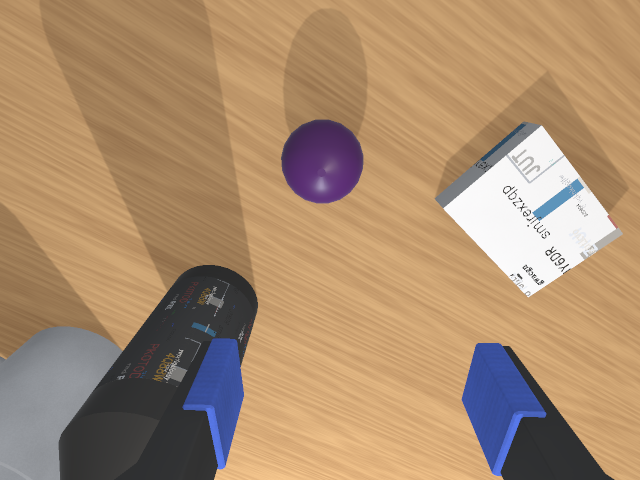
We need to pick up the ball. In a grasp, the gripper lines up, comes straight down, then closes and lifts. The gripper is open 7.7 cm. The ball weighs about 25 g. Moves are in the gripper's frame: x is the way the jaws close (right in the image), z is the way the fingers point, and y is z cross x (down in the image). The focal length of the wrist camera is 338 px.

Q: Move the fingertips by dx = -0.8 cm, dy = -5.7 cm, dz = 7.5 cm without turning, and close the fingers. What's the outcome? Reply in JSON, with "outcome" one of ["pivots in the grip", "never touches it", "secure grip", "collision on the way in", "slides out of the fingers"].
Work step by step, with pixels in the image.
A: Open fingertips: (249, 155) and (414, 156)
Their height above the table: 4.0 cm
Way in: clear.
The fingers overlap it by 0.3 cm from their tips.
They meet a corner or a slope.
That's too steep for friction to hold.
Answer: {"outcome": "slides out of the fingers"}
